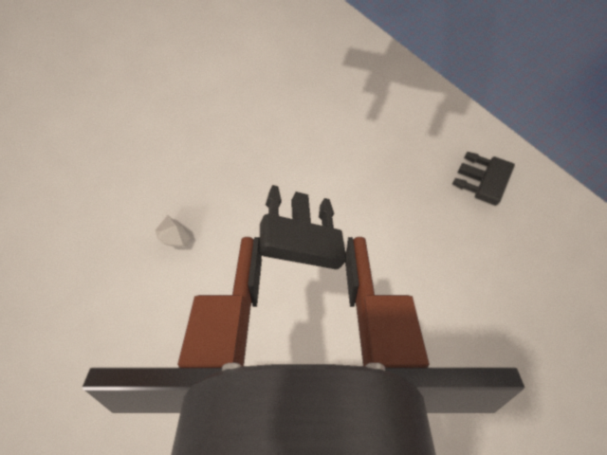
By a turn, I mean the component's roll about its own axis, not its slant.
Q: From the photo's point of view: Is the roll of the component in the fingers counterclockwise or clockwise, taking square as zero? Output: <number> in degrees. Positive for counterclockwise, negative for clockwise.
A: -22
